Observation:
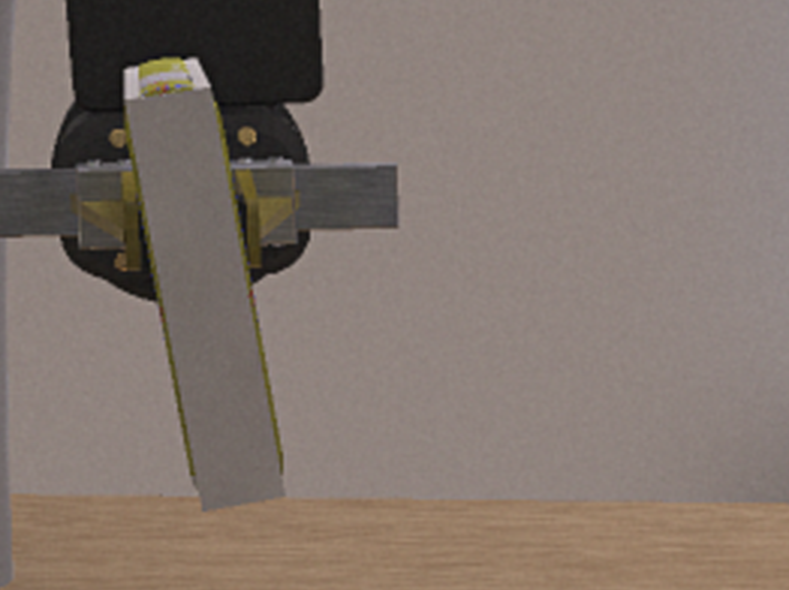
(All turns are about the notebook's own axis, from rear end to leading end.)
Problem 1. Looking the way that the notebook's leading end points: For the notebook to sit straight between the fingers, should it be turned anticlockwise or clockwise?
Anticlockwise

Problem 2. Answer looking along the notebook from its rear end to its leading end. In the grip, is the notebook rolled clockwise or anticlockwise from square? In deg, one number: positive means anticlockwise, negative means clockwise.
-8

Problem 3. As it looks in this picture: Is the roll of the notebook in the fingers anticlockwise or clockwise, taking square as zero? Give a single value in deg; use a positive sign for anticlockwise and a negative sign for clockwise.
8

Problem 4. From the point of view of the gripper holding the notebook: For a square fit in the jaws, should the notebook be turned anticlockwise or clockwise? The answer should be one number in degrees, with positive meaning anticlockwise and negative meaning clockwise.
8
